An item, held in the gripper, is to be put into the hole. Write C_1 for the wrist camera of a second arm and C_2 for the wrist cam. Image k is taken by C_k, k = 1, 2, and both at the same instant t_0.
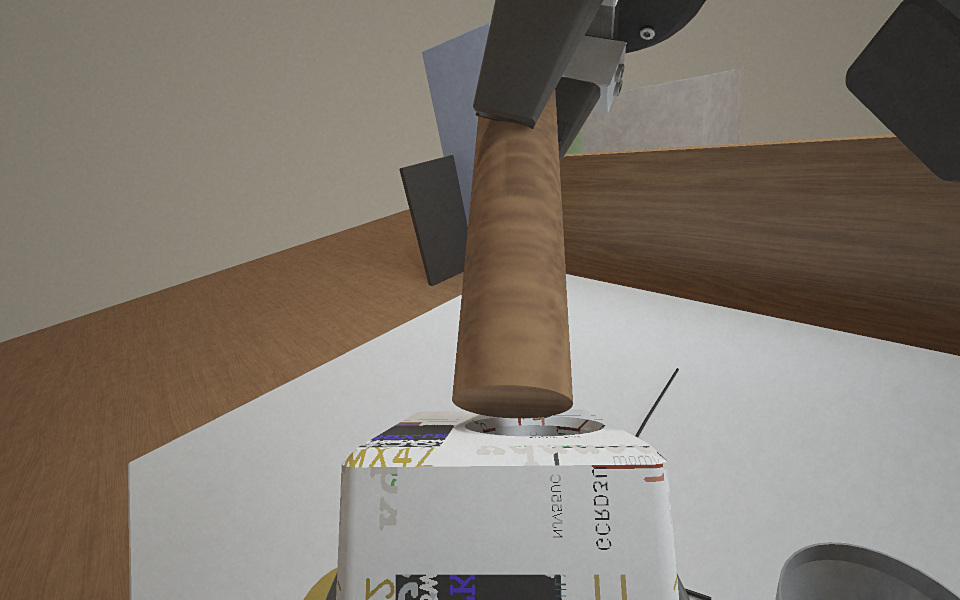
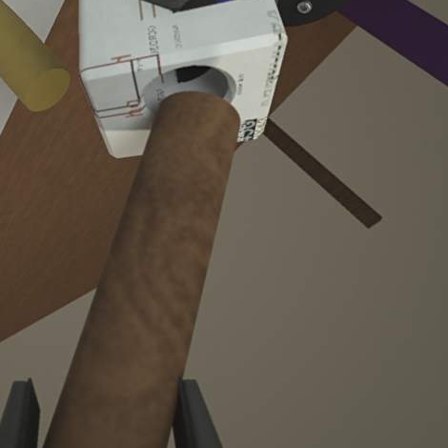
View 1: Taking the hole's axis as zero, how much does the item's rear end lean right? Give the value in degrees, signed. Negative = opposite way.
2
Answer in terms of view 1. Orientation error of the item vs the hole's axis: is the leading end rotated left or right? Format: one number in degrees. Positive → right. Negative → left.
-2
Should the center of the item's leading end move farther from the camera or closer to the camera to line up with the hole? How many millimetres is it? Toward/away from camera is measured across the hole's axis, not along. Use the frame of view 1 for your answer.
3 mm farther
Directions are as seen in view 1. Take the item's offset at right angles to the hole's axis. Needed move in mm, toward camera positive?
-3 mm
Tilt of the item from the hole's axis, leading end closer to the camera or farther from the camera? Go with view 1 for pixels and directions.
closer
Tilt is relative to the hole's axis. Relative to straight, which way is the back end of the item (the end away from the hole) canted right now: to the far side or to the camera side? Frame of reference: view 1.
Far side
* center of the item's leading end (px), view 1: [511, 403]
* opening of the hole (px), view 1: [533, 424]
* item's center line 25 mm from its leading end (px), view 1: [513, 296]
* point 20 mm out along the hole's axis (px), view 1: [529, 327]
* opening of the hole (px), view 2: [186, 99]
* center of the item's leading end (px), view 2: [197, 118]
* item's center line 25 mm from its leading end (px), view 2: [177, 190]
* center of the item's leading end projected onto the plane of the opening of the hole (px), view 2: [195, 106]
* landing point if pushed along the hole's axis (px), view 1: [512, 426]
